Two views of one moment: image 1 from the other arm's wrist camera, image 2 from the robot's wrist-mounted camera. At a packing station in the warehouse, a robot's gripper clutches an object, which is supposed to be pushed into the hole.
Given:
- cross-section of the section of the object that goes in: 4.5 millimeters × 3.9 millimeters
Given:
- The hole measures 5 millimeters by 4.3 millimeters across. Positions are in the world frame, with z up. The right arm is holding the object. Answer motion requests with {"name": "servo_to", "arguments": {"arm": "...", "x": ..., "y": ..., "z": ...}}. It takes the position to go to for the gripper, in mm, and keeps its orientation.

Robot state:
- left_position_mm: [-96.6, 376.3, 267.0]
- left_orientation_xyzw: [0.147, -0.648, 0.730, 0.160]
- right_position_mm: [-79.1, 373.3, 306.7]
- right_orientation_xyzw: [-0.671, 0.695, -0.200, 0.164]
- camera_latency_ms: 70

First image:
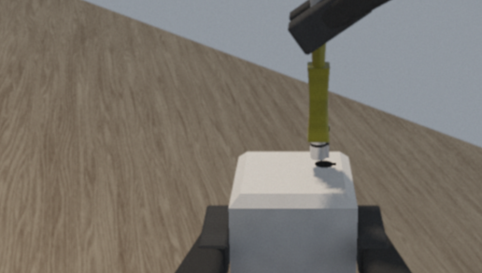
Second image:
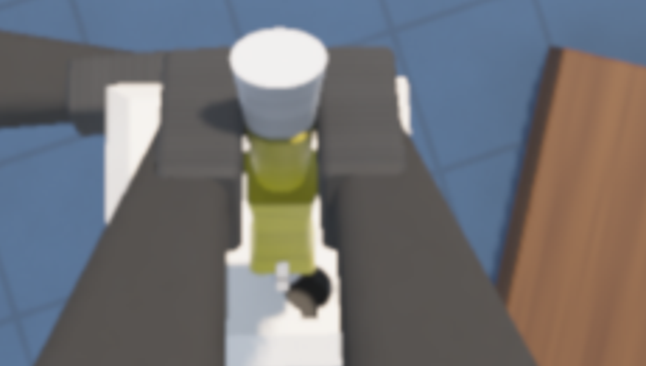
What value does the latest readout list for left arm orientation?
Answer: [0.147, -0.648, 0.730, 0.160]

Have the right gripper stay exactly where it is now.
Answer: {"name": "servo_to", "arguments": {"arm": "right", "x": -79.1, "y": 373.3, "z": 306.7}}
